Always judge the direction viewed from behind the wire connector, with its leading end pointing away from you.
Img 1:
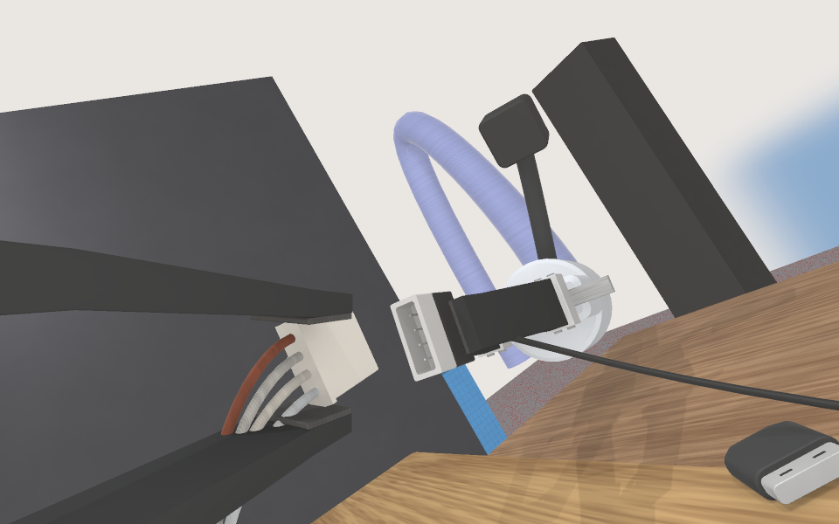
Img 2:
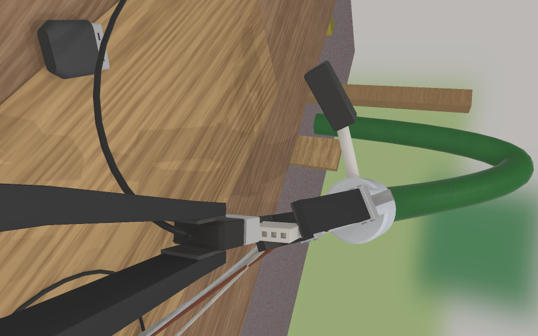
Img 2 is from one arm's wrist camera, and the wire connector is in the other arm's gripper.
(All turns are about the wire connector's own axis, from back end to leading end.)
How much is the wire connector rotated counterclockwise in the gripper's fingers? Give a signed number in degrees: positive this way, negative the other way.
+23
